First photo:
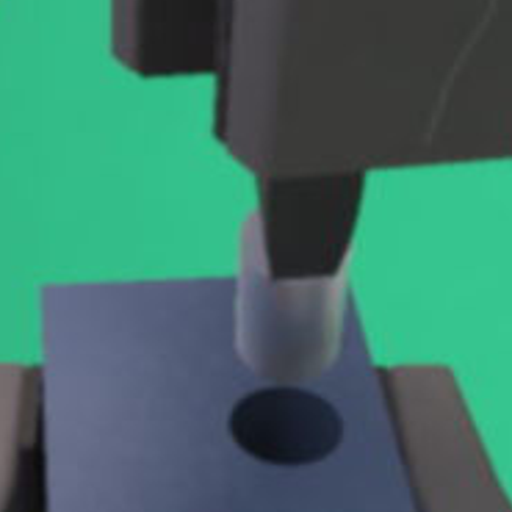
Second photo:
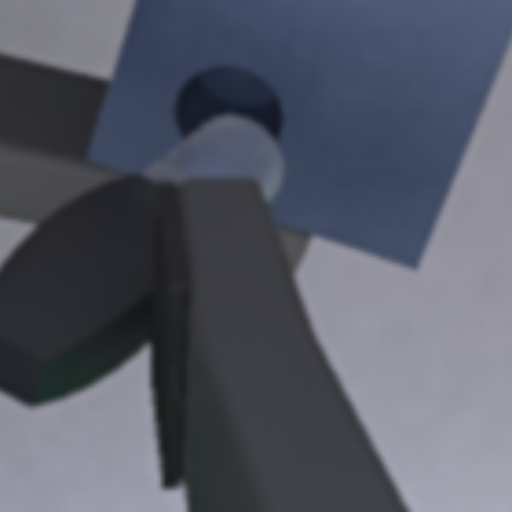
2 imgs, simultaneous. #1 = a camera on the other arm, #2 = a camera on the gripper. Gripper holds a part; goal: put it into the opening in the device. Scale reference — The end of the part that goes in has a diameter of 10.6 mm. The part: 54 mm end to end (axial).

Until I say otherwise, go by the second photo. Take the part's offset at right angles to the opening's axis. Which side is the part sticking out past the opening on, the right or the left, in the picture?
right
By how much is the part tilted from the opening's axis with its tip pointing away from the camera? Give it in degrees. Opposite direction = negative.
3.7
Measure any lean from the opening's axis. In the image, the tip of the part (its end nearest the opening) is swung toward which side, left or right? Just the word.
right
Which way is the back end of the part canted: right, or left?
It's canted left.
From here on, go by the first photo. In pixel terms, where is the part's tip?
x=287, y=341
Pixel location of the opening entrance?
x=285, y=425
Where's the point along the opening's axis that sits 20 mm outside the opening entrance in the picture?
x=298, y=276
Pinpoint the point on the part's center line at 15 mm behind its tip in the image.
x=294, y=255
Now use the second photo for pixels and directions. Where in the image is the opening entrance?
x=228, y=115
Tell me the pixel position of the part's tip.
x=238, y=161
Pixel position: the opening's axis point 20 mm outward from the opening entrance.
x=201, y=203
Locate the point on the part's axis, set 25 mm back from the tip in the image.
x=140, y=244
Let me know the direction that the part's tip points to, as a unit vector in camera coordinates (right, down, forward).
[0.45, -0.28, 0.85]
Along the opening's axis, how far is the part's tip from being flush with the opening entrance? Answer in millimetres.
9.5 mm
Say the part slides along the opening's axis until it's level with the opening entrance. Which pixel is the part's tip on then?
x=249, y=121
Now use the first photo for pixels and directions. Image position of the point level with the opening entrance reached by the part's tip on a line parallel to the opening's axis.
x=281, y=409
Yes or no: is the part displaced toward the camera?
No
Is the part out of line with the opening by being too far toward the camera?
No
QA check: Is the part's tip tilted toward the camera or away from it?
The tip is tilted 16.2° away from the camera.
